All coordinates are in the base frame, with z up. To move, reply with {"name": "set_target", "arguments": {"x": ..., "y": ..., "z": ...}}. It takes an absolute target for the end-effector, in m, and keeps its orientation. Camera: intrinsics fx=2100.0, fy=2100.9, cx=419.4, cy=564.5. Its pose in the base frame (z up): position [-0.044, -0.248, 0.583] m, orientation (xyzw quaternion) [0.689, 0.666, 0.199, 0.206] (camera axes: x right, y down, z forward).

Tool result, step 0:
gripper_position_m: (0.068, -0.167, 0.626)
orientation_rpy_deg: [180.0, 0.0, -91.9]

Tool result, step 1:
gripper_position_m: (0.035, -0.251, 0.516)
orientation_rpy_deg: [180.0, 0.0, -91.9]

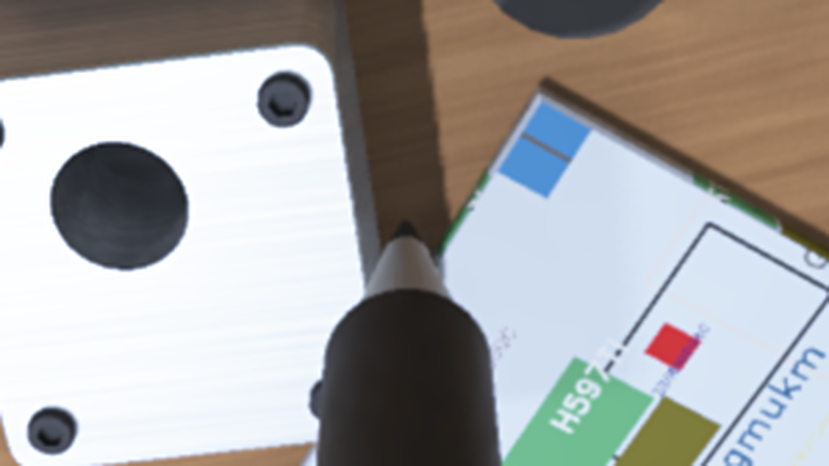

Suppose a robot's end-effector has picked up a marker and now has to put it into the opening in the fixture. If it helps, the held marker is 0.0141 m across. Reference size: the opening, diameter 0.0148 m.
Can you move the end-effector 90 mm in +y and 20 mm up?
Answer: {"name": "set_target", "arguments": {"x": 0.035, "y": -0.161, "z": 0.536}}
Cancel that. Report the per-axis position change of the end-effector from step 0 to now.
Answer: (-0.033, -0.084, -0.110)
